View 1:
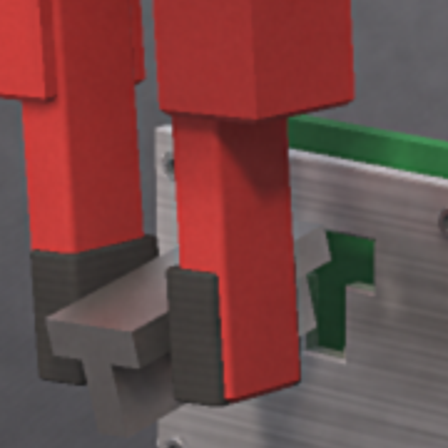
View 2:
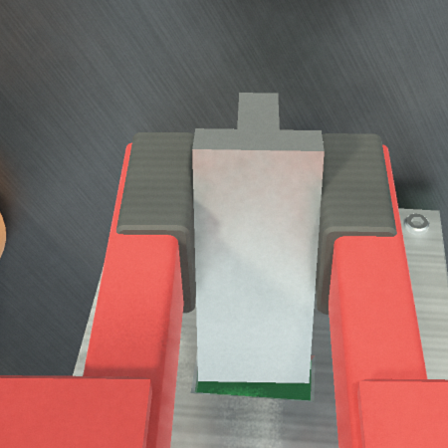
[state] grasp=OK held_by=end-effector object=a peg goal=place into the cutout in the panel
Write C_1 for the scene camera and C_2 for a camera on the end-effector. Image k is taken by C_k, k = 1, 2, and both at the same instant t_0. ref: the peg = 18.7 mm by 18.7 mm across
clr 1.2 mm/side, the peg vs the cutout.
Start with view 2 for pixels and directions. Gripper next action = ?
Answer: Swing the peg's back end 12 deg to the near side, pivoting on its tip. Twist it 4 deg clockwise, as seen from its back end. Shift the peg 0.005 m to the far side. Then guide it straight in.
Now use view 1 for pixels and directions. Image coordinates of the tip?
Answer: [291, 272]
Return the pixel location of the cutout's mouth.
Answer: [323, 293]
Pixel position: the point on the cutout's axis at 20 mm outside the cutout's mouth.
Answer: [240, 315]
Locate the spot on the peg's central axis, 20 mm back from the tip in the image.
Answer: [209, 318]
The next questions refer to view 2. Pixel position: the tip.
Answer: [254, 343]
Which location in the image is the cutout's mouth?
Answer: [256, 345]
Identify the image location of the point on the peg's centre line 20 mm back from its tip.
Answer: [255, 253]
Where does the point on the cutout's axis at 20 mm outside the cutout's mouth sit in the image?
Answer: [257, 277]
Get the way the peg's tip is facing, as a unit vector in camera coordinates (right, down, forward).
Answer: [-0.01, 0.87, 0.49]
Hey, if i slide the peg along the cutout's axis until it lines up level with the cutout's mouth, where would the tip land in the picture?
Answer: [253, 368]
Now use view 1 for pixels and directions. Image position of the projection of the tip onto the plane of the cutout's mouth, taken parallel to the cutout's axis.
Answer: [324, 263]
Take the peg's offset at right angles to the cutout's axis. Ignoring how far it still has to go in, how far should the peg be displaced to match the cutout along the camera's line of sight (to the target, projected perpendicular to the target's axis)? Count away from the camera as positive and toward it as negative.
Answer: +2 mm
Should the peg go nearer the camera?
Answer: No
